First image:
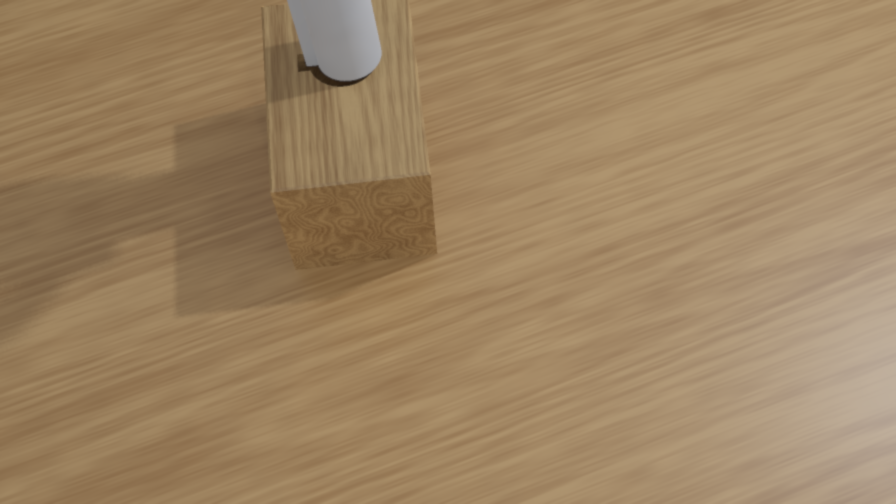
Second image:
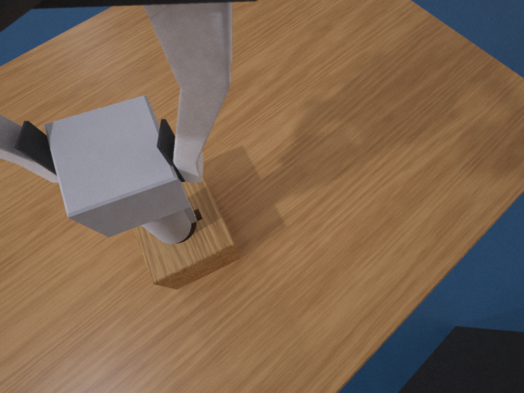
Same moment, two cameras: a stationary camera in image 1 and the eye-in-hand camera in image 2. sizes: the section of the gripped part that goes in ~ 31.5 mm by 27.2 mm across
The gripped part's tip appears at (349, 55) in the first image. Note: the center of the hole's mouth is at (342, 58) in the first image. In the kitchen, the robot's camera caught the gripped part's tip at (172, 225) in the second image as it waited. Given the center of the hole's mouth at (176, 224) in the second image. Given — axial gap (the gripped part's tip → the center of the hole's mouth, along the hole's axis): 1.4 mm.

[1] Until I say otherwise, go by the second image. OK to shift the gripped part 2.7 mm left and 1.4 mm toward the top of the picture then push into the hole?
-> Not yet. That move goes the wrong way. Tilt the gripped part's back end 4° left and 2° toward the top of the picture, pivoting on its lower end. Turn it 3° counterclockwise, as seen from its back end. Shift the gripped part 2.7 mm right and 1.4 mm toward the top of the picture. Then push it straight in.
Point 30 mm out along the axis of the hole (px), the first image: (334, 12)
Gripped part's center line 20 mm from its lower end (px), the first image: (341, 22)
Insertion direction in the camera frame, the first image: [0.03, 0.46, 0.89]
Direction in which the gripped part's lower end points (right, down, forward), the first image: [0.09, 0.51, 0.85]
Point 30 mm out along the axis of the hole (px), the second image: (165, 212)
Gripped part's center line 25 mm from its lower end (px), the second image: (165, 217)
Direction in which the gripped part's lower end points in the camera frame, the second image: [-0.08, 0.31, 0.95]
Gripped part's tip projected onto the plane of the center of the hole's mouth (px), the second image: (173, 226)
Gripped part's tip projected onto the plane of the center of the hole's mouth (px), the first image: (349, 57)
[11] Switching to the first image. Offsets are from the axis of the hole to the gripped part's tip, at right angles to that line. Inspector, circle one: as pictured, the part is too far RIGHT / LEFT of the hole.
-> Right
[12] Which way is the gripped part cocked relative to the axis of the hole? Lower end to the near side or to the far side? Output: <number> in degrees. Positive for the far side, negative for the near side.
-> -4
